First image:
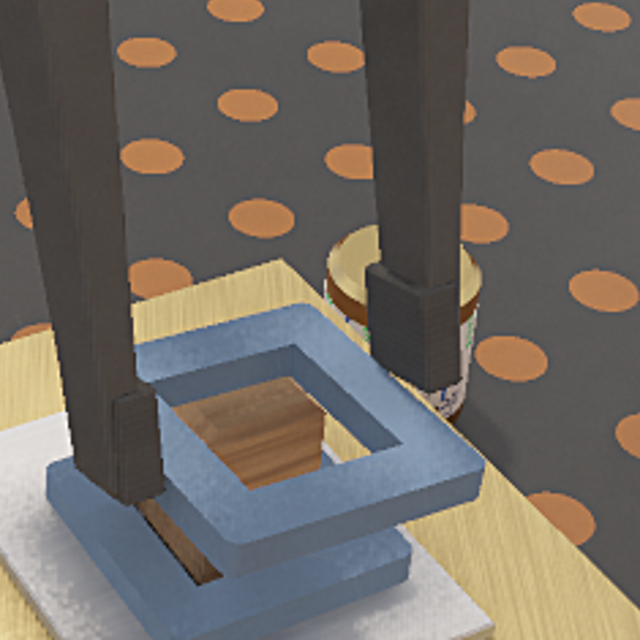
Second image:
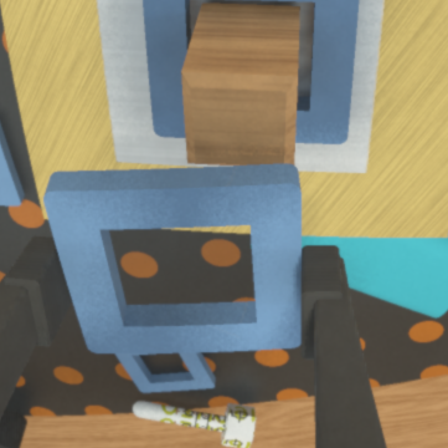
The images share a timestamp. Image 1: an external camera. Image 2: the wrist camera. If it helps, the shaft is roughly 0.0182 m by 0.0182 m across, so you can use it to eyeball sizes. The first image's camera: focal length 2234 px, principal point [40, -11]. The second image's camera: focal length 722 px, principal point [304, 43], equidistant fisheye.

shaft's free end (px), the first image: [235, 383]
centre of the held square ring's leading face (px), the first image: [267, 446]
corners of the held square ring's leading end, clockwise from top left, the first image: [58, 396], [302, 331], [485, 498], [226, 582]
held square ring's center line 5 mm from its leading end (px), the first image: [273, 414]
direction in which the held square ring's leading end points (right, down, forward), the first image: [-0.10, 0.90, 0.43]
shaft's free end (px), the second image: [238, 128]
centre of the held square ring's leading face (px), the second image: [183, 258]
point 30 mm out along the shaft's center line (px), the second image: [219, 265]
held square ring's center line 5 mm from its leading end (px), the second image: [182, 279]
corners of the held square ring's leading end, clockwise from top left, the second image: [47, 170], [298, 161], [299, 326], [92, 332]
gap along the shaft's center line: 9 mm
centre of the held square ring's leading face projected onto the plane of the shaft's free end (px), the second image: [190, 223]
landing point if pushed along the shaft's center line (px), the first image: [262, 498]
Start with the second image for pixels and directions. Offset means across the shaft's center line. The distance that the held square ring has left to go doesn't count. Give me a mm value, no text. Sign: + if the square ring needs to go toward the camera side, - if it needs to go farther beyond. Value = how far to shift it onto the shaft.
23
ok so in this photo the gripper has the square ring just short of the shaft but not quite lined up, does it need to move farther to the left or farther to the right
farther to the right
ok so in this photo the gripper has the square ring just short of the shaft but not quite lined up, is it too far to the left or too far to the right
too far to the left
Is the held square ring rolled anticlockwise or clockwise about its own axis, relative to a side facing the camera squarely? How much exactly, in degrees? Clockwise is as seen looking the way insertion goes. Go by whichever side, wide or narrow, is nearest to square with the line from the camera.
8° anticlockwise
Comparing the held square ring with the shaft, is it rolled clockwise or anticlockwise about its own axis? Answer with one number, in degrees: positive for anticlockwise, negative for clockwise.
+2
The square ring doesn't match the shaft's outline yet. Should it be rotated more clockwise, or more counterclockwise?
It should be rotated more clockwise.
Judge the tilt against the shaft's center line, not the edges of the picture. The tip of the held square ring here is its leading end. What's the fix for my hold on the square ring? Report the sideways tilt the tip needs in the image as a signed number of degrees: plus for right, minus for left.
5°
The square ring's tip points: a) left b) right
a
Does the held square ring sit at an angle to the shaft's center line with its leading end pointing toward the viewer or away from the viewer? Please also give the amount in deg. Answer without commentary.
2° away
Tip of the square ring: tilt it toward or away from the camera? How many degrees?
Toward, 2°
